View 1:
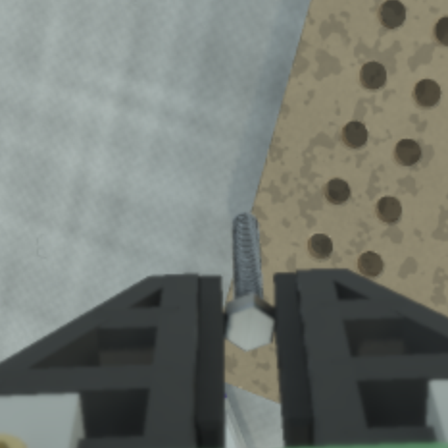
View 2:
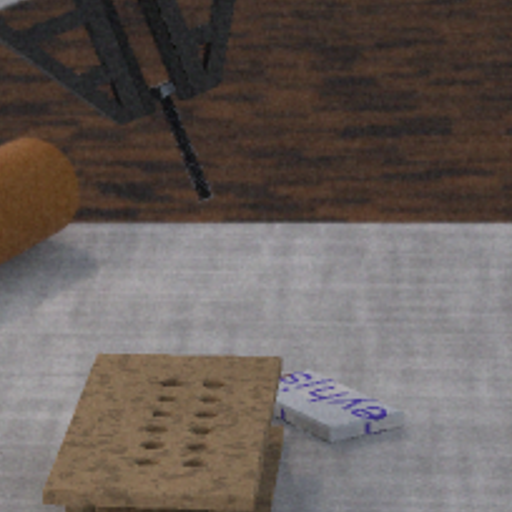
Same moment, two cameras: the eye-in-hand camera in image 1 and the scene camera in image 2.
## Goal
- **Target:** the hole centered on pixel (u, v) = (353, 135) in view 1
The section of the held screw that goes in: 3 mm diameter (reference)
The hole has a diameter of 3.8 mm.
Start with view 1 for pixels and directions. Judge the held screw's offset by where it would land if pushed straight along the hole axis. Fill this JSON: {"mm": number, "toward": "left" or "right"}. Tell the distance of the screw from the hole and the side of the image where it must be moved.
{"mm": 3, "toward": "right"}
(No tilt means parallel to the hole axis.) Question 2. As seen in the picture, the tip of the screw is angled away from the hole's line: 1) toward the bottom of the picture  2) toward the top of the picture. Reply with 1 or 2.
2
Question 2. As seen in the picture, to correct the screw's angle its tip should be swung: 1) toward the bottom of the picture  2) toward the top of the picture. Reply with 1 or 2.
1
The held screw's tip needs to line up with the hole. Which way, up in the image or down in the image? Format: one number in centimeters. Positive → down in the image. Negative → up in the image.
-0.4
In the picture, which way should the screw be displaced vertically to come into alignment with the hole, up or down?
Up
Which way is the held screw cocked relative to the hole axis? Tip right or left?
left
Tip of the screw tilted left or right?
Left
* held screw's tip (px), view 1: (244, 223)
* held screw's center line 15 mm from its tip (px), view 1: (247, 293)
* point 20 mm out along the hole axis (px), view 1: (318, 159)
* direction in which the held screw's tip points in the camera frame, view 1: [-0.01, -0.51, 0.86]
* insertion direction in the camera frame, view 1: [0.32, -0.28, 0.90]
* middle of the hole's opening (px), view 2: (201, 429)
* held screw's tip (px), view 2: (206, 199)
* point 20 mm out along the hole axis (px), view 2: (197, 319)
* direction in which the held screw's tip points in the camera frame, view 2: [0.37, 0.92, -0.07]
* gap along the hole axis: 4.0 cm
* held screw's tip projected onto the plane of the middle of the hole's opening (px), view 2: (214, 421)
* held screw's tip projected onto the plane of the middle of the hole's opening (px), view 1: (332, 160)
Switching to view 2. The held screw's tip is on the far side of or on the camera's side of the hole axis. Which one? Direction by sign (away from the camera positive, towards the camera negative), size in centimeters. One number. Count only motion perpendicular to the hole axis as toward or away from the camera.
0.4
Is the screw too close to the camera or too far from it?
Too far
